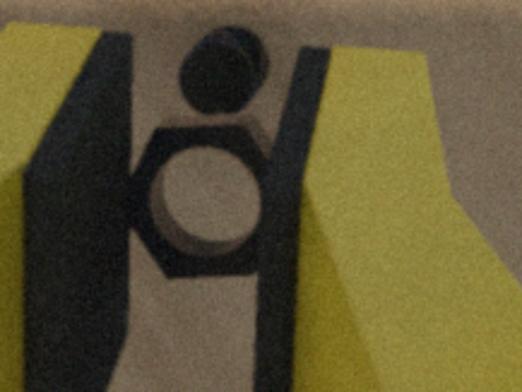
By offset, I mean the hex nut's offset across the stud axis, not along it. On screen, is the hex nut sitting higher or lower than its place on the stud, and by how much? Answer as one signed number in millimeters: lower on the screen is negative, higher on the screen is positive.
-4 mm
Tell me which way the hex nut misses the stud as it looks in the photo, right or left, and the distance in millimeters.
Right, 2 millimeters
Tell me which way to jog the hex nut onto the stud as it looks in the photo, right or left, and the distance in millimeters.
Left, 2 millimeters
